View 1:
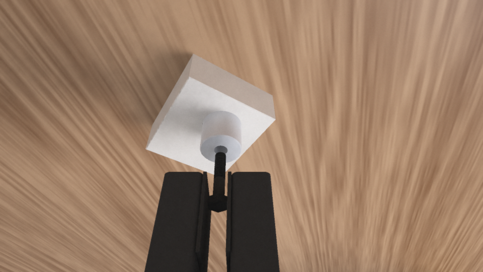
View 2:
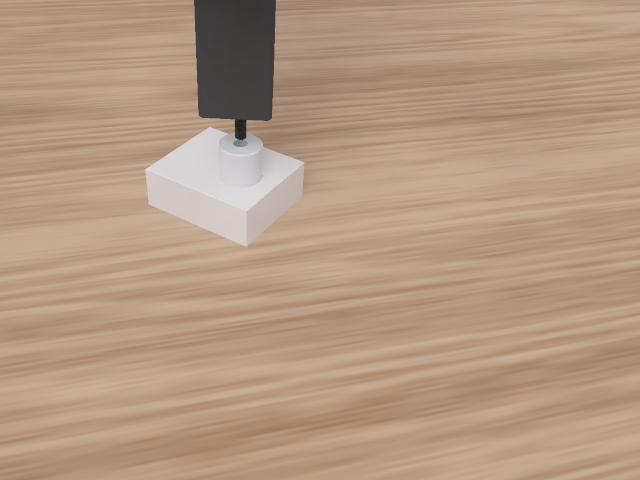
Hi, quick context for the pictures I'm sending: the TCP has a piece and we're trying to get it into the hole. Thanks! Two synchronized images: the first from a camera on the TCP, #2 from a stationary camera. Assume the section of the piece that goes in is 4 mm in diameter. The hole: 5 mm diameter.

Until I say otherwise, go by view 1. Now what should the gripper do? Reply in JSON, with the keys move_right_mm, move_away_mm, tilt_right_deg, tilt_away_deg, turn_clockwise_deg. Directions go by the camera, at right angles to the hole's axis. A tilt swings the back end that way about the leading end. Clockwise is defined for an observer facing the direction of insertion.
{"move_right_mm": 0.0, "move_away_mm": 0.1, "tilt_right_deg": 0, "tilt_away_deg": 0, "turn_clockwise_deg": 0}
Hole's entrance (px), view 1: (220, 150)
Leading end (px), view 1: (220, 155)
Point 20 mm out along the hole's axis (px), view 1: (218, 196)
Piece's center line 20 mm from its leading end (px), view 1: (218, 202)
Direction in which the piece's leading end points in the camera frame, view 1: [0.00, -0.72, 0.70]
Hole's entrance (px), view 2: (240, 143)
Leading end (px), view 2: (240, 137)
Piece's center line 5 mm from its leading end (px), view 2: (240, 124)
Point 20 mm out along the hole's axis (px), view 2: (240, 90)
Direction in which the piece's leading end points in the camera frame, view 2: [-0.07, 0.79, 0.61]
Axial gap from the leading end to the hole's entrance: 2.5 mm
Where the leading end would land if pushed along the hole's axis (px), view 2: (240, 143)
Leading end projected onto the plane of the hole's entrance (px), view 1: (220, 150)
